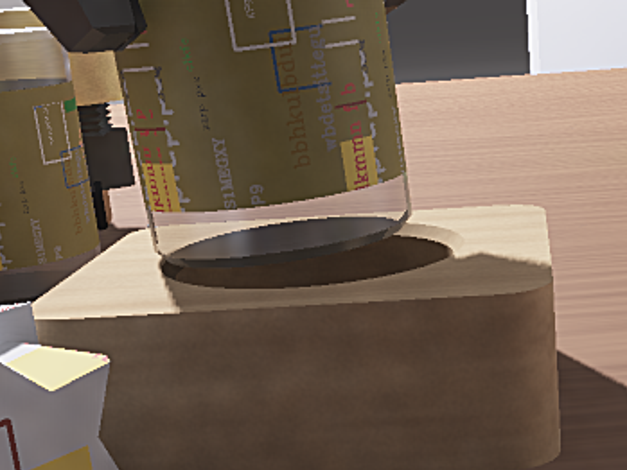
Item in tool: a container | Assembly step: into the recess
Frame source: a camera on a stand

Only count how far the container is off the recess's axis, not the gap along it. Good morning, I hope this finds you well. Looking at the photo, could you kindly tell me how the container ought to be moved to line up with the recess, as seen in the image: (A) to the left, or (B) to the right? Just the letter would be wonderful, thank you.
B
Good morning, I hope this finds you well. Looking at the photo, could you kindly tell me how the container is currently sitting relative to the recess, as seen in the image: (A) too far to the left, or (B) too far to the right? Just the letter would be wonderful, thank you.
A
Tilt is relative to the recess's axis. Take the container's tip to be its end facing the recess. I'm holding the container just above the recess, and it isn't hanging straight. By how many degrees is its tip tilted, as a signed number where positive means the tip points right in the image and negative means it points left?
3°
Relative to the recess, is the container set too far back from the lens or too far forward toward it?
Too far back from the lens, 5.9 mm.
